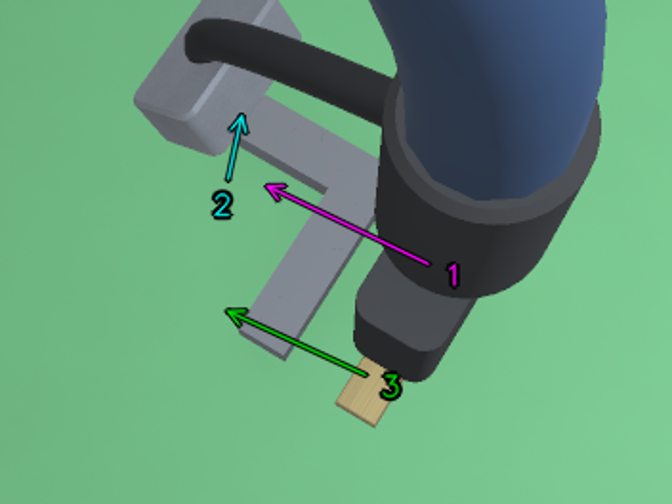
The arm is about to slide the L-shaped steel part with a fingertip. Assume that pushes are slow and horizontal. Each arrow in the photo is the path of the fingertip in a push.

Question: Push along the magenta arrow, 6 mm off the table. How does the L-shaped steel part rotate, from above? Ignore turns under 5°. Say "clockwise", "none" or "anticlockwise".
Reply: none
